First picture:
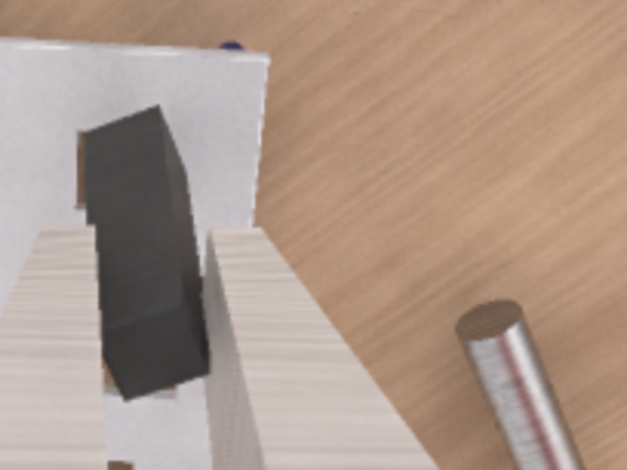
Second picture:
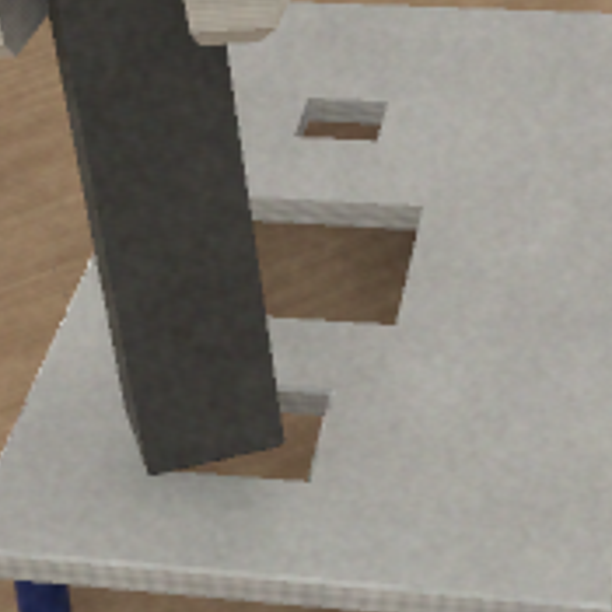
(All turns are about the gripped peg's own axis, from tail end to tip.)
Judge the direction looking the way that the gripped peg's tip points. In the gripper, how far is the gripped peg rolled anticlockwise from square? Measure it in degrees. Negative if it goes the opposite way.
+23

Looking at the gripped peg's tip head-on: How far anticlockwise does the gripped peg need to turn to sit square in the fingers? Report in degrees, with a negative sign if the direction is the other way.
+23

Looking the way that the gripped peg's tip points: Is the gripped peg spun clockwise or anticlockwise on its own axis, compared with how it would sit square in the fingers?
Anticlockwise
